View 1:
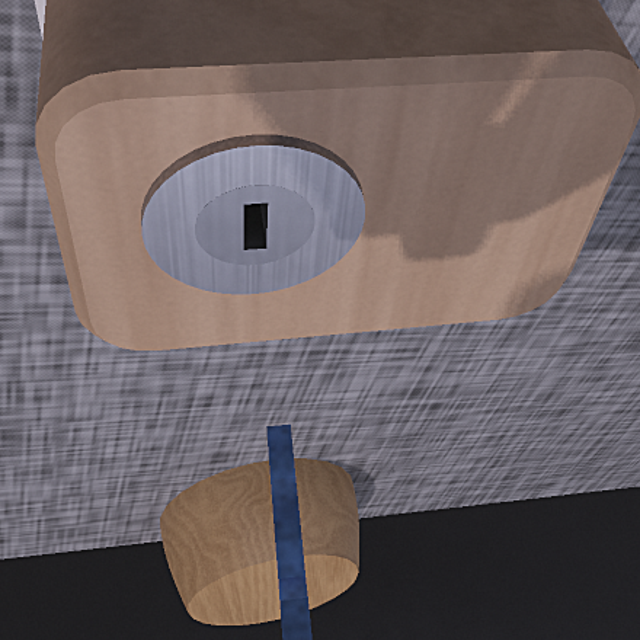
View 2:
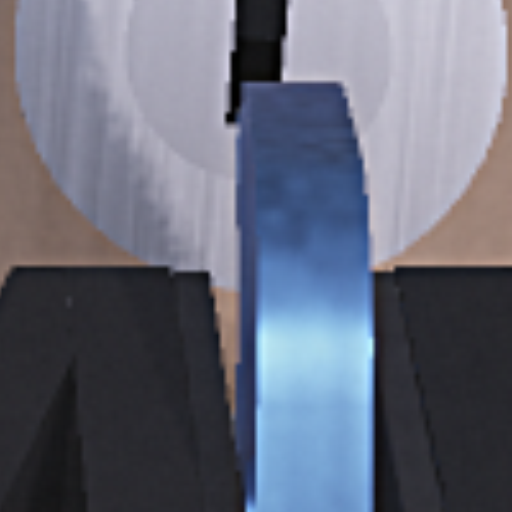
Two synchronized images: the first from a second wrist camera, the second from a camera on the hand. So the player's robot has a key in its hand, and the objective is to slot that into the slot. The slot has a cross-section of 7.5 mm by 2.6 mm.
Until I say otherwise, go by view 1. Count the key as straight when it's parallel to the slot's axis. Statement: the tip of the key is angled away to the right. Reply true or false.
true
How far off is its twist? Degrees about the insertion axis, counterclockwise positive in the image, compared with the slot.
+4
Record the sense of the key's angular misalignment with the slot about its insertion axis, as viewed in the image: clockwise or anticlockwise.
anticlockwise
